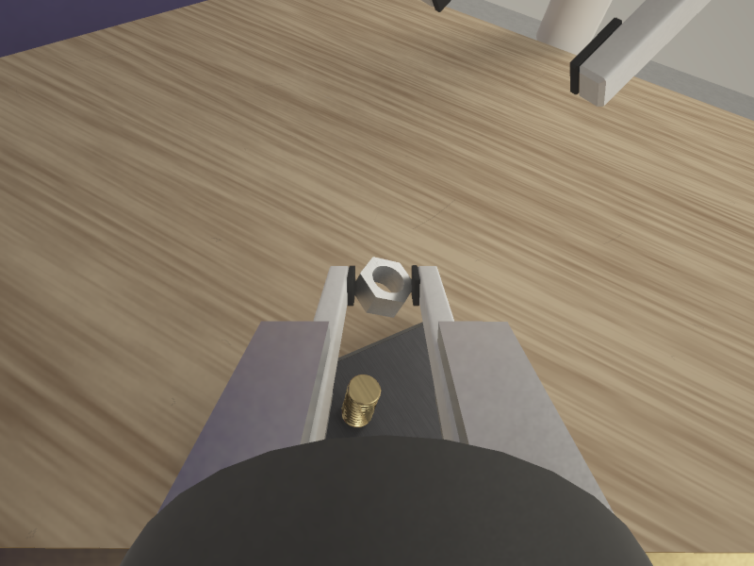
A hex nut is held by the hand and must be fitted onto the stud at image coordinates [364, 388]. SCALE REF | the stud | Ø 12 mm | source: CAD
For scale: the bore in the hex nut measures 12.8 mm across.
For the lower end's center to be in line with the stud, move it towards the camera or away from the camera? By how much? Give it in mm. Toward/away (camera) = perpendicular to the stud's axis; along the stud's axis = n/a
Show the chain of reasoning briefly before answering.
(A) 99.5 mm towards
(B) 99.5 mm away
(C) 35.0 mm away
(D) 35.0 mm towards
Lower end at (378, 295), stud at (364, 388)
Gap along the axis ≈ 9.3 mm
Pushed straight on, it lands at (373, 310)
Its miss has a component of 77.6 px away from the camera
Scale that way ≈ 2.22 px/mm
Offset = 77.6 / 2.22 = 35.0 mm
=> D

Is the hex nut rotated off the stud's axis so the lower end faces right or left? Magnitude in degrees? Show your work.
Lower end at (378, 295)
10 mm back along its center line: (388, 279)
If it were straight, that would be at (383, 278)
The difference has a component of 5.4 px right
At about 2.71 px/mm, that's 5.4 / 2.71 = 2.0 mm
Its upper end leans asin(2.0 / 10) = 12° that way, so its lower end points left
=> left, 12 deg

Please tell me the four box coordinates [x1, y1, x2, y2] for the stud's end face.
[348, 374, 380, 404]

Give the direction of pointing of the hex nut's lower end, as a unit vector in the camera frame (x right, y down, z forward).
[-0.37, 0.60, 0.71]

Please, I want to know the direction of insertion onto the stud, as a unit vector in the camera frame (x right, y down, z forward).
[-0.18, 0.66, 0.73]
